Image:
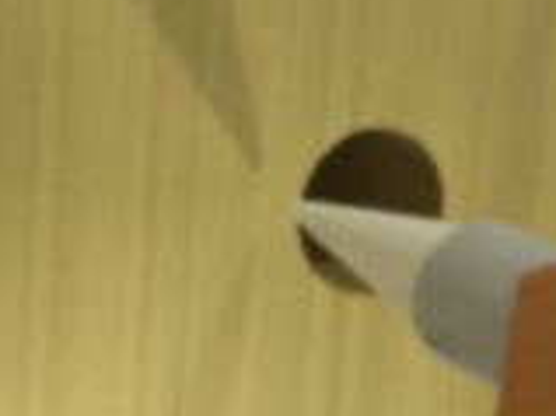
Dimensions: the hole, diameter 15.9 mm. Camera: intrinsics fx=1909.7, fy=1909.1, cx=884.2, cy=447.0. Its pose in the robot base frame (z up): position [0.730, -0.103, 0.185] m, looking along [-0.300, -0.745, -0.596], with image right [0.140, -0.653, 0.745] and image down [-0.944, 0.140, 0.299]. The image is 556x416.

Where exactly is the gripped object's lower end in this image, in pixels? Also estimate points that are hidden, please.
[292, 207]

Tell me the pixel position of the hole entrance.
[373, 212]

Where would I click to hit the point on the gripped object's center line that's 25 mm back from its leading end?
[466, 288]

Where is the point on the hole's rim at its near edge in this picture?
[304, 184]

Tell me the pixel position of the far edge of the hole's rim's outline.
[437, 238]

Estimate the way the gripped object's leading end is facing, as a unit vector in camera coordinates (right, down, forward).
[-0.73, -0.33, 0.60]

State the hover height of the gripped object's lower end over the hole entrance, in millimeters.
3 mm

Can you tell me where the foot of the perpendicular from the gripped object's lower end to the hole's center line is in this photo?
[395, 220]

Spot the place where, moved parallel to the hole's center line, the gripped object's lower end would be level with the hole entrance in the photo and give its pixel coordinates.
[271, 198]

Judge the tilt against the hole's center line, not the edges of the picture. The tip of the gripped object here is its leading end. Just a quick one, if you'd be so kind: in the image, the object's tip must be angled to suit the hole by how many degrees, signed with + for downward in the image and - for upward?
+2°

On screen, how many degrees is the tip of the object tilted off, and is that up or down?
2°, up

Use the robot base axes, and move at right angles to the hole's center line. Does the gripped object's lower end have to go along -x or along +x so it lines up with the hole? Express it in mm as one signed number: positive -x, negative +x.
2

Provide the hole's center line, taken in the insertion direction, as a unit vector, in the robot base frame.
[0.00, 0.00, -1.00]

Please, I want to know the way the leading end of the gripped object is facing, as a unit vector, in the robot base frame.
[0.03, -0.01, -1.00]

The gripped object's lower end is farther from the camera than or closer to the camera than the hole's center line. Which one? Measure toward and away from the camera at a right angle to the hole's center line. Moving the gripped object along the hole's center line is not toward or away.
Closer

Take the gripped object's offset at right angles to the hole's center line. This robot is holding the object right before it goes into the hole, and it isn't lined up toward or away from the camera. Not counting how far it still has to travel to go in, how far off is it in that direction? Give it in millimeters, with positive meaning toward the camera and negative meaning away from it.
+11 mm
